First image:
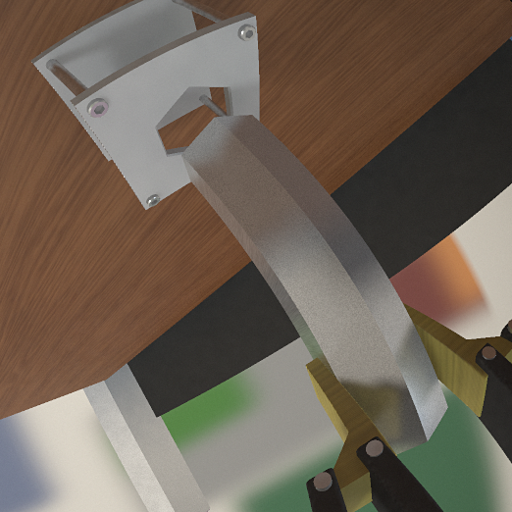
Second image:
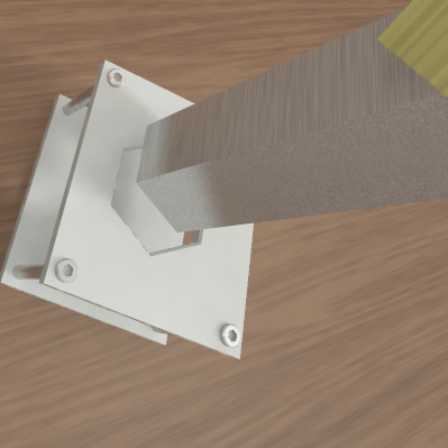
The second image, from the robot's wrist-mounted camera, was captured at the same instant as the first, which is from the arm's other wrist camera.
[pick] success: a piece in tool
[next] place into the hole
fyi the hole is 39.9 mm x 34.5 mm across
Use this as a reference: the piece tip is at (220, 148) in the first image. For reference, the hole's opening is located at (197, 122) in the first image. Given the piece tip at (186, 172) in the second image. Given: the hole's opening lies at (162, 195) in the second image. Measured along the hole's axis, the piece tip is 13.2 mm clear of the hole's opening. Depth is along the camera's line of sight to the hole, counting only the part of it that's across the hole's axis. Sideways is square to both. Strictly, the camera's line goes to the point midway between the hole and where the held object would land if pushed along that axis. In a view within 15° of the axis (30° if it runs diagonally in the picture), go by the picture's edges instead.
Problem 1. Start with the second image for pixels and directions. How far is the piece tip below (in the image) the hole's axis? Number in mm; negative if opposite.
-5.1
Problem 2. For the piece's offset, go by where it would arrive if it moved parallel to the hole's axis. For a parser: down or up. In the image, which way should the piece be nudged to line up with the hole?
down
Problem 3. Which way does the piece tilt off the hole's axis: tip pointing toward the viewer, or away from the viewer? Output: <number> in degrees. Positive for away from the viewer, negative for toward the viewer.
0
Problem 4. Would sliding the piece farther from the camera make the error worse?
Yes
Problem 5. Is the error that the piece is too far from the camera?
Yes
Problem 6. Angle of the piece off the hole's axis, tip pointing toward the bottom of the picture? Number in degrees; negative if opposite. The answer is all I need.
0
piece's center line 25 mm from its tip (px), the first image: (259, 190)
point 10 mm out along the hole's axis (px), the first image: (212, 136)
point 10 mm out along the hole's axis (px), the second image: (179, 191)
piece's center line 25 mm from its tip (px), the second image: (239, 157)
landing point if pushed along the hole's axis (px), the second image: (163, 179)
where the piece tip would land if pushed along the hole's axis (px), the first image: (201, 129)
